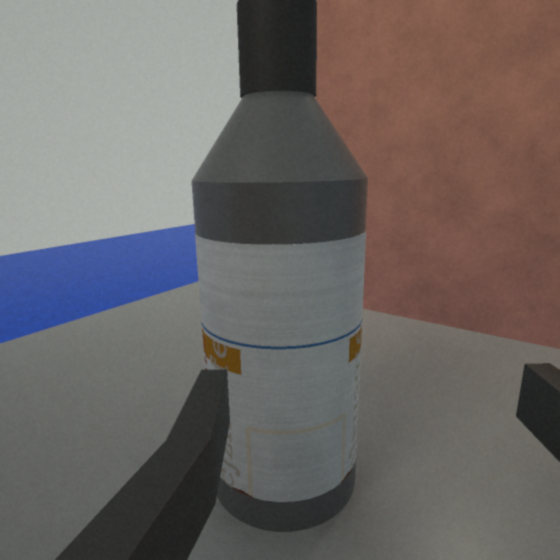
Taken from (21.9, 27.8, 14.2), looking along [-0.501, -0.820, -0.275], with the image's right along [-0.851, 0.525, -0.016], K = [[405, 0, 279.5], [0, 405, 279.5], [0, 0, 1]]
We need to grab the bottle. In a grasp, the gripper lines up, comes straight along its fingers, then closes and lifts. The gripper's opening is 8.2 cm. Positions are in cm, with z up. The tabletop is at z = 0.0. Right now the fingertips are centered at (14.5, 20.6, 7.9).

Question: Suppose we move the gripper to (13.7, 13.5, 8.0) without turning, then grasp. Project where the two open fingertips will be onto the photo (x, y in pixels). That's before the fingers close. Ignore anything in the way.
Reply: (176, 314) and (365, 311)

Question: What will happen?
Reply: It's held firmly, and lifts cleanly.
